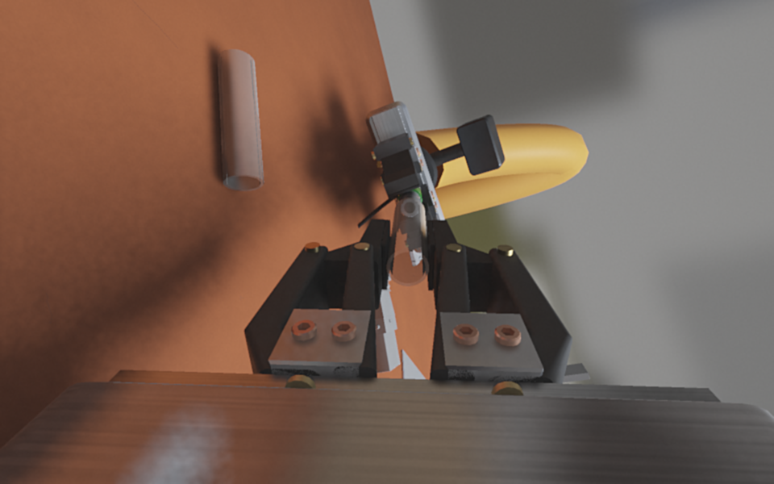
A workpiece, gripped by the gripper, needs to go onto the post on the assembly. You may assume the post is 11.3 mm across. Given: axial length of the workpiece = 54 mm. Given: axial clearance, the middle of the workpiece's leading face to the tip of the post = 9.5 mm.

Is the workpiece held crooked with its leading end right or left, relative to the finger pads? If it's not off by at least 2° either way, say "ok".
ok
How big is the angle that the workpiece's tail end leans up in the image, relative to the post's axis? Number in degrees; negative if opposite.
-7.8
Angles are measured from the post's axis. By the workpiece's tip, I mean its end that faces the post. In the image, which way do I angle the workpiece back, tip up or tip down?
Tip down
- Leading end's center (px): (409, 211)
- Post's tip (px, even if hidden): (409, 207)
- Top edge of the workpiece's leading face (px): (409, 197)
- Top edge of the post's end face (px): (409, 198)
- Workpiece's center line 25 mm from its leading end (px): (408, 233)
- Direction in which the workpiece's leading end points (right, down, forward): [0.05, -0.41, 0.91]
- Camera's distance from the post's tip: 18.3 cm
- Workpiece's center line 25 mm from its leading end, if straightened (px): (409, 225)
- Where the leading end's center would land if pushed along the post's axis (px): (409, 207)
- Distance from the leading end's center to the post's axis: 0.0 mm
